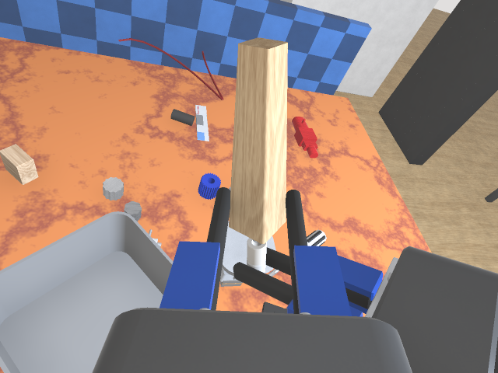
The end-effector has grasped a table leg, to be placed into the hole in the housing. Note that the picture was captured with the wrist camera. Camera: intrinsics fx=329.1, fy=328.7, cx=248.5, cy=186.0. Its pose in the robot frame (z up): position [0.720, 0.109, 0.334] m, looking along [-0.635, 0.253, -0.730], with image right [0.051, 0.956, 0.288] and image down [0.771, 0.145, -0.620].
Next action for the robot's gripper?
It's lined up and straight, so slide it straight in.
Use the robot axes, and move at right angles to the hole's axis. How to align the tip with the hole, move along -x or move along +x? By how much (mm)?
-x, 0.2 mm
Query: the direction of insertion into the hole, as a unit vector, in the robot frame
[0.26, 0.26, -0.93]
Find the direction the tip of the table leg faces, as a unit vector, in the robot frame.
[0.26, 0.26, -0.93]
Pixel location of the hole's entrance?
[256, 242]
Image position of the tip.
[257, 239]
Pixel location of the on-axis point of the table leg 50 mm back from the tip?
[259, 174]
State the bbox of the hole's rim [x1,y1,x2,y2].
[251, 238, 262, 246]
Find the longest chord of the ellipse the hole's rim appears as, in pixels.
11 px
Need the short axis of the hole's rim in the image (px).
8 px
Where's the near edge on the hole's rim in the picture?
[256, 246]
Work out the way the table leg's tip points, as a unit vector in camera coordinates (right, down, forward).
[-0.01, 0.81, 0.58]
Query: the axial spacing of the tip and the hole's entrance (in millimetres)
2.5 mm
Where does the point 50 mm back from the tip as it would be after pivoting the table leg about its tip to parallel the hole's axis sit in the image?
[259, 174]
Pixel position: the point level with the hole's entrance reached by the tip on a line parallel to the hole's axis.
[257, 242]
